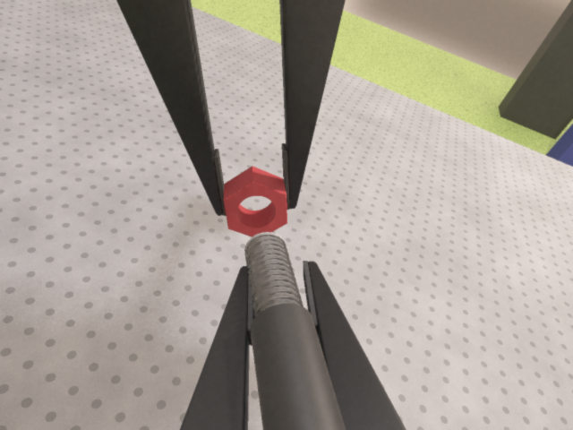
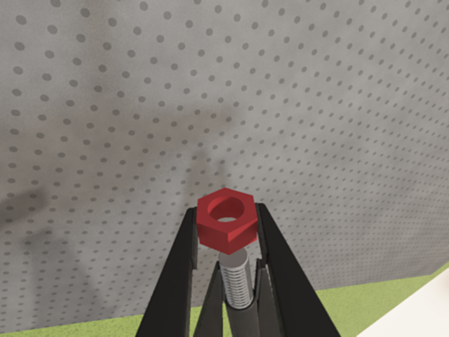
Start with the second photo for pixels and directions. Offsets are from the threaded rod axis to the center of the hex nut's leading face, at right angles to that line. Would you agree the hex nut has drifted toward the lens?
Yes
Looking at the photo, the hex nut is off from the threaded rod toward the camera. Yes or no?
Yes
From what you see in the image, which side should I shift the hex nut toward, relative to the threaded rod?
The right
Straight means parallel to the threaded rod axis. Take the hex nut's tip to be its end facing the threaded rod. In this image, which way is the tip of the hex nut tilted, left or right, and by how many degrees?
Left, 4 degrees
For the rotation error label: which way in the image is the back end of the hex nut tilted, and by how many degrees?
Right, 4°
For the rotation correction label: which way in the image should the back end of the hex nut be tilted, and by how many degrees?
Left, 4°
